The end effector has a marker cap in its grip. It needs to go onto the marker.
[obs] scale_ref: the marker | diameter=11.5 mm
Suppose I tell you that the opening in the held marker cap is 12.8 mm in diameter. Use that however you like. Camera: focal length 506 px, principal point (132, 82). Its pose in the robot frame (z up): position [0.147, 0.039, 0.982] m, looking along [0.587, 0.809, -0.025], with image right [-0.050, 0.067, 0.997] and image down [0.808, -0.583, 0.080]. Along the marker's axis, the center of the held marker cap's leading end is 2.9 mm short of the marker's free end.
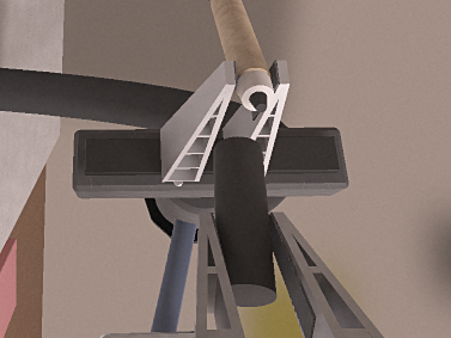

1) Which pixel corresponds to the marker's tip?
(261, 108)
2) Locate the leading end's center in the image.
(237, 150)
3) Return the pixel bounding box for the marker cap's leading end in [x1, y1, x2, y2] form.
[213, 135, 262, 164]
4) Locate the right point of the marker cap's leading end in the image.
(262, 147)
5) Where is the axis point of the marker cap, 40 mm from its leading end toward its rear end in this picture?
(244, 271)
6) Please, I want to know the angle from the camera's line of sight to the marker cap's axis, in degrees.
54 degrees
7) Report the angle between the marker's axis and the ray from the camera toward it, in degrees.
41 degrees
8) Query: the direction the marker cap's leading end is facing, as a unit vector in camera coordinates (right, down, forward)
[0.09, -0.73, 0.68]
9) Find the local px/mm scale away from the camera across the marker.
2.4
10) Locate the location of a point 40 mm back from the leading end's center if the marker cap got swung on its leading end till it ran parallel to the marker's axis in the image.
(264, 257)
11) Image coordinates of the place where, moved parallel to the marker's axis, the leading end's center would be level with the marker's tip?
(236, 144)
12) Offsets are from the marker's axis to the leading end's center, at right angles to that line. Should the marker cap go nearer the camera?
Yes
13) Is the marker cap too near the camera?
No
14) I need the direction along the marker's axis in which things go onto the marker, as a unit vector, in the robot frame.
[0.00, 1.00, -0.07]
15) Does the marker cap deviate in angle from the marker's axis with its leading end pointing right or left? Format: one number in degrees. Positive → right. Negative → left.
9
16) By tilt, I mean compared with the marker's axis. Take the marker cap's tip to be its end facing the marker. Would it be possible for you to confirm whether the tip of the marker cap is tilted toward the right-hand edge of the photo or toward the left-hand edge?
It is tilted toward the right-hand edge.
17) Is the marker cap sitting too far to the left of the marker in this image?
Yes
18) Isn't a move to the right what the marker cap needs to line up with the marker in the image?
Yes
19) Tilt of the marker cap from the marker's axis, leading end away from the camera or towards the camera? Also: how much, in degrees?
Towards, 8 degrees
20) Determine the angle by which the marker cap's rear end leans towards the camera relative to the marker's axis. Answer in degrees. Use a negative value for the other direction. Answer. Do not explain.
-8
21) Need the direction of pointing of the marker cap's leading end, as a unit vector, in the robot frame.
[-0.19, 0.98, 0.02]
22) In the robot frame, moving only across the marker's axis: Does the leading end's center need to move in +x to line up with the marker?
No
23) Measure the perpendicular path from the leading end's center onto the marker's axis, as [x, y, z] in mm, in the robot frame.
[-15.5, 0.4, 5.2]
